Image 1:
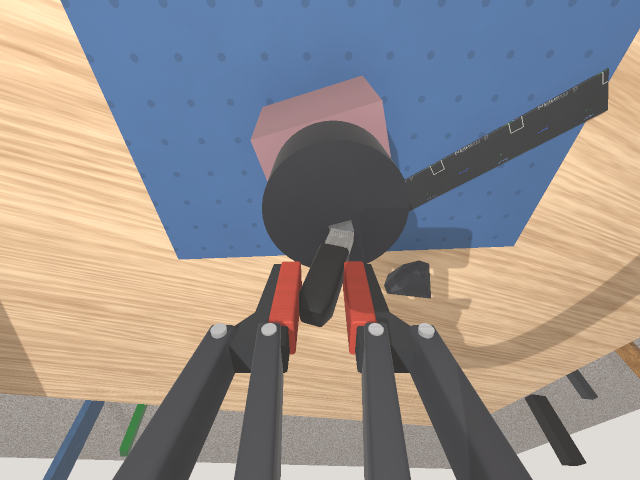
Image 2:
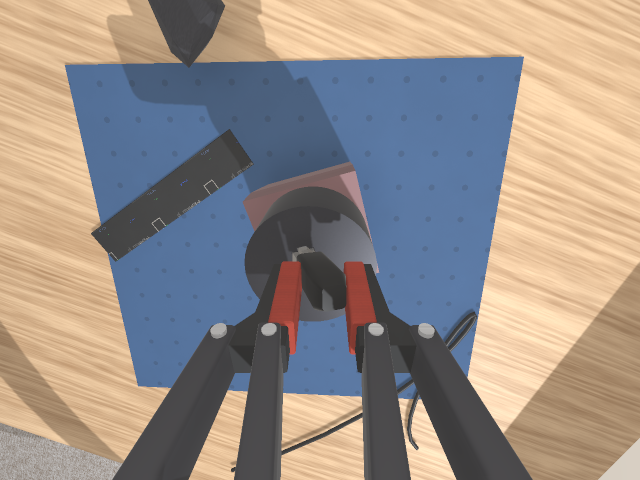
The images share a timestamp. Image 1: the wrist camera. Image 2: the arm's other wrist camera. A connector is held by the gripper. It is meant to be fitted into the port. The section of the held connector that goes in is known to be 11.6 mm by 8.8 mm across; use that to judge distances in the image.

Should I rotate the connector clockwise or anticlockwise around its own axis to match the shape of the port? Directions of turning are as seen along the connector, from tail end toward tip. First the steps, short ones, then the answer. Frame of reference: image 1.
Across its tip, its midline runs from (331, 232) to (353, 236)
Matched to the port, that would run from (331, 235) to (353, 234)
So it's rolled about 16° clockwise
Answer: anticlockwise

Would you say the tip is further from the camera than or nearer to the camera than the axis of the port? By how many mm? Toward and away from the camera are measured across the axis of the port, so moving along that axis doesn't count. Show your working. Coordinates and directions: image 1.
Image 1: tip at (342, 234), port at (341, 228)
Image 2: tip at (303, 257), port at (304, 256)
Let g be the gap along the axis, d the offset away from image 1's camera, and s the offset to the right in image 1
s ≈ 0.1 mm
In image 1 it looks 3.2 mm out along the axis: 0.53 g + 0.85 d = 3.2
In image 2 it looks 0.7 mm out along the axis: 0.47 g - 0.83 d + 0.29 s = 0.7
Solving: g = 3.8 mm, d = 1.4 mm
Answer: 1.4 mm further

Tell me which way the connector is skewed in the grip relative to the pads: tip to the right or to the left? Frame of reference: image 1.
right

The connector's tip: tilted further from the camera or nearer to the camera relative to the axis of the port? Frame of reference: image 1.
nearer

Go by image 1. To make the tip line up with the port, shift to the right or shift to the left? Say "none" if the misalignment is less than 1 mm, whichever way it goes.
none
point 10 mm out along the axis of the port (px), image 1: (342, 239)
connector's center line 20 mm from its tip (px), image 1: (331, 263)
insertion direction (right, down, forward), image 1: [-0.02, -0.54, 0.84]
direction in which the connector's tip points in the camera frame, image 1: [0.29, -0.64, 0.71]
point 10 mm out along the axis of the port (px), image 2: (303, 265)
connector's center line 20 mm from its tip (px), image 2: (313, 270)
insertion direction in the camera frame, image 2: [0.02, -0.40, 0.92]
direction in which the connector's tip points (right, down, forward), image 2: [-0.29, -0.22, 0.93]
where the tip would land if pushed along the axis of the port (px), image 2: (303, 253)
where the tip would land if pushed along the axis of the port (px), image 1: (341, 230)
